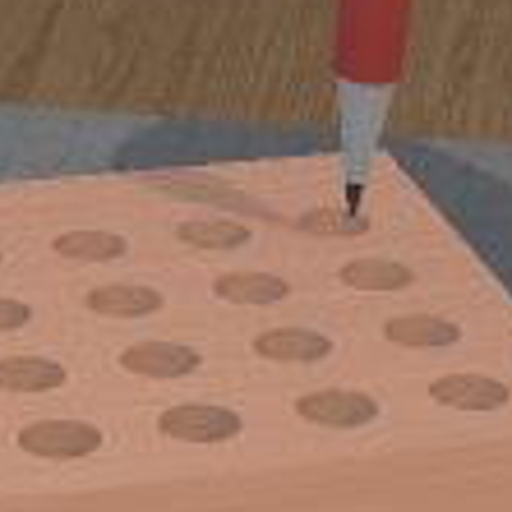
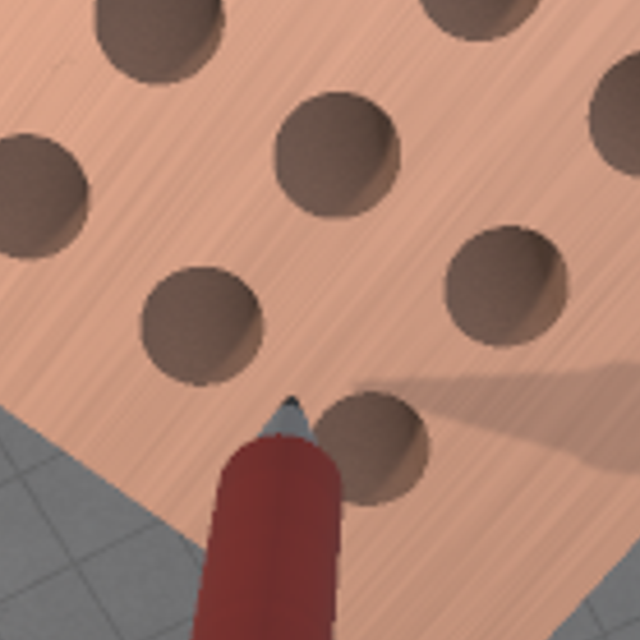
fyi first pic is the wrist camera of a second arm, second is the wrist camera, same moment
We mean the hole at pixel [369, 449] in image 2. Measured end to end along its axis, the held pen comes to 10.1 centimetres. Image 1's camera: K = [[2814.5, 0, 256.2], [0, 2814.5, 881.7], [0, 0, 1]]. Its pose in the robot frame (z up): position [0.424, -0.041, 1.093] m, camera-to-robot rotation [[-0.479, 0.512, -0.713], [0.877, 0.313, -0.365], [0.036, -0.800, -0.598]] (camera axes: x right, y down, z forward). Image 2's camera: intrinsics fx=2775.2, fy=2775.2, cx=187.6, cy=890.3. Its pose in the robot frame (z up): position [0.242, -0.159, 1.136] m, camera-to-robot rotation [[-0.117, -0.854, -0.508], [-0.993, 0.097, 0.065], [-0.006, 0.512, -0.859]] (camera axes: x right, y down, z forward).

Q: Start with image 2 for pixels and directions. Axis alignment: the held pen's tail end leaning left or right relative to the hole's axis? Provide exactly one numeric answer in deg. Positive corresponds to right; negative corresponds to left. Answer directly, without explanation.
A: -4
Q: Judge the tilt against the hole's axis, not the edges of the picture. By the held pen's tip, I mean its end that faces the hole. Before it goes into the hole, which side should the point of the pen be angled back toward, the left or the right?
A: It should be angled back toward the left.
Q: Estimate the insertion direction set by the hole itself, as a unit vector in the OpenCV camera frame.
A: [0.01, -0.51, 0.86]
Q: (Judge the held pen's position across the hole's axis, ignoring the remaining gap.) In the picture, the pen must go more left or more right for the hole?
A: More right
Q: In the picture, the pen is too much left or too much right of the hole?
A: Too much left
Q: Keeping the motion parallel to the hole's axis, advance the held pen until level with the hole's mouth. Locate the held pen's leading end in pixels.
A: [290, 378]
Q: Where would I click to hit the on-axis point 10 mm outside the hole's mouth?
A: [377, 513]
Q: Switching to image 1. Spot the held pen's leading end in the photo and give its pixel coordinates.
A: [351, 214]
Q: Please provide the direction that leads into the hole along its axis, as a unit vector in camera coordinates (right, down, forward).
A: [-0.04, 0.80, 0.60]
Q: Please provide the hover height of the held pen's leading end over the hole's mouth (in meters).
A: 0.0038 m
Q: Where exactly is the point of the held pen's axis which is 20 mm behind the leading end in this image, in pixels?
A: [372, 24]
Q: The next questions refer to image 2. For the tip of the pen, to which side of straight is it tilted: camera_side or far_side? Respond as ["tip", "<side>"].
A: ["tip", "far_side"]
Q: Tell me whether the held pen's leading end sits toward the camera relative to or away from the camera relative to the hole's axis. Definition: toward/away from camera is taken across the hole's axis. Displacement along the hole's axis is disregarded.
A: Toward
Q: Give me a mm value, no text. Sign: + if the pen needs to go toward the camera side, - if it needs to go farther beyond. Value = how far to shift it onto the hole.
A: -5.2
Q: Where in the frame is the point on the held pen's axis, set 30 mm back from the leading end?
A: [267, 599]
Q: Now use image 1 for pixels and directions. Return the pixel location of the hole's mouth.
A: [334, 222]
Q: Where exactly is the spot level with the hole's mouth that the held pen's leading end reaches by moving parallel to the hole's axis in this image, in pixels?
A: [349, 249]
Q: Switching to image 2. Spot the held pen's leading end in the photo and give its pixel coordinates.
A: [291, 400]
